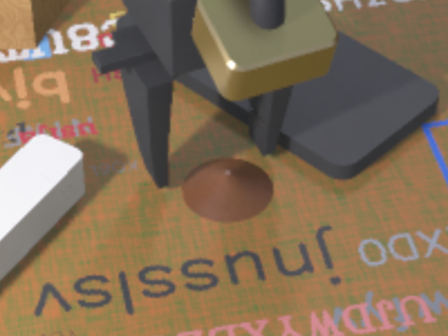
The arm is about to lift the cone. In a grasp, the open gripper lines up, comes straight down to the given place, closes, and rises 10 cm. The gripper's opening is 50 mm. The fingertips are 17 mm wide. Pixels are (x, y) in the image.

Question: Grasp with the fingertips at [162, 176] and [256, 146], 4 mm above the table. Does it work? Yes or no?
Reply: No
